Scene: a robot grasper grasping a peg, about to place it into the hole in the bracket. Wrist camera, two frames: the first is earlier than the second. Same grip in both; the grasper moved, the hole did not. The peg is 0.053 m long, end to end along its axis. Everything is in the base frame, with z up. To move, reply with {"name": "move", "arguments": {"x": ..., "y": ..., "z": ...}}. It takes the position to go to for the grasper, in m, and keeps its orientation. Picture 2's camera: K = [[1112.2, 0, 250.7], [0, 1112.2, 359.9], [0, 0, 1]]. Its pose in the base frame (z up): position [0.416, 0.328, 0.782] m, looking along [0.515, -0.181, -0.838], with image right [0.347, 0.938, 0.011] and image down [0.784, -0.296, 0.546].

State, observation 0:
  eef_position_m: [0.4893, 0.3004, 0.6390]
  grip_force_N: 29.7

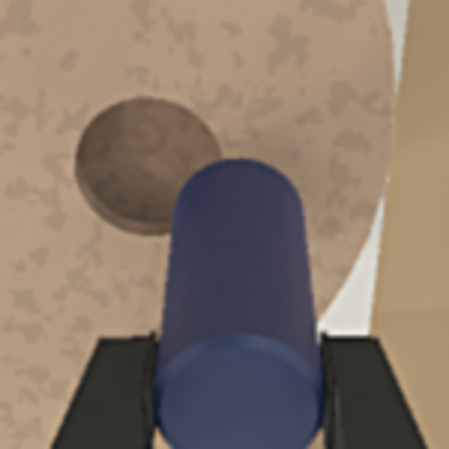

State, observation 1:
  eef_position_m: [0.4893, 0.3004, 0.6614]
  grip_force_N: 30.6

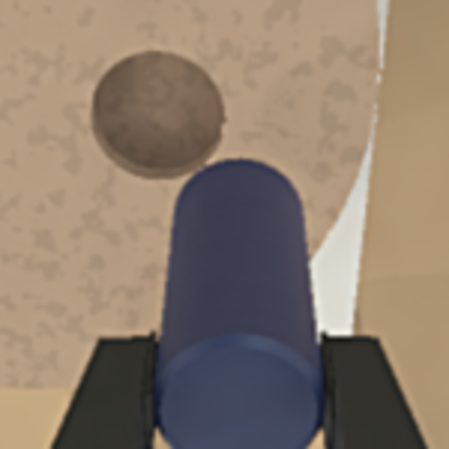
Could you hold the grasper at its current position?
{"name": "move", "arguments": {"x": 0.4893, "y": 0.3004, "z": 0.6614}}

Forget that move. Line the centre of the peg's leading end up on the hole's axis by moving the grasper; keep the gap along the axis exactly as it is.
{"name": "move", "arguments": {"x": 0.4781, "y": 0.2896, "z": 0.6614}}

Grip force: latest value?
30.6 N
